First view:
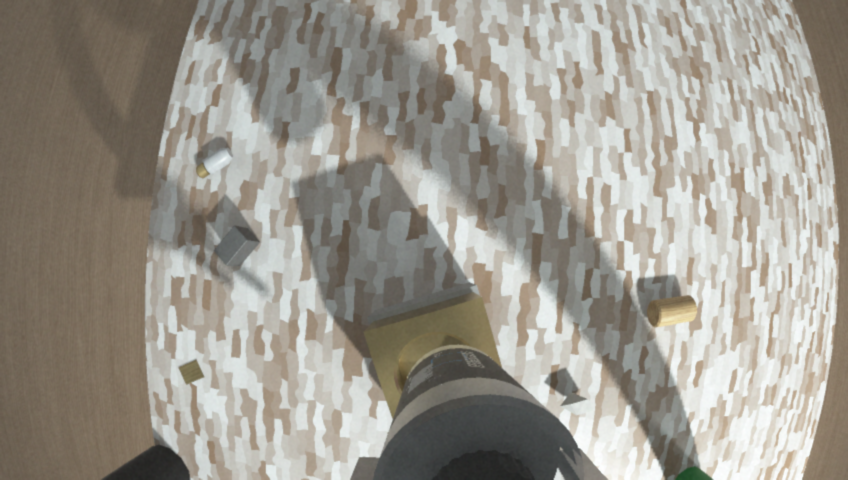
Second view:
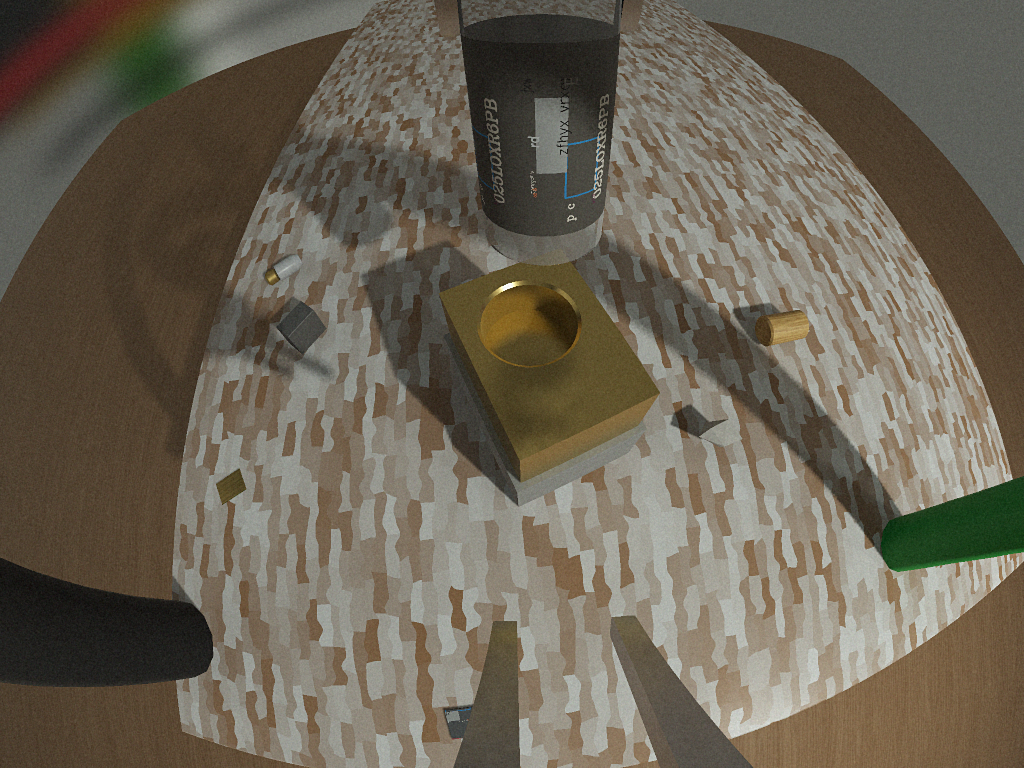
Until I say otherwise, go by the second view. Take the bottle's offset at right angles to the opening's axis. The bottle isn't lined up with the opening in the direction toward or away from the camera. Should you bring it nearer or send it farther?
Nearer
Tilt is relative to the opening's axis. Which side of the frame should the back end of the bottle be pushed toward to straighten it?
Right
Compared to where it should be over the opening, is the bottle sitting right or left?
right
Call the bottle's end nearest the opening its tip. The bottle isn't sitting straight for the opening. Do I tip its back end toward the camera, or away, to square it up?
Toward
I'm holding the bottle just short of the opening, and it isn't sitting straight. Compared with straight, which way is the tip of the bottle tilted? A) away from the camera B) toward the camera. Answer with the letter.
B
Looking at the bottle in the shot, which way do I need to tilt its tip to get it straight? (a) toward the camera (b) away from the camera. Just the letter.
b
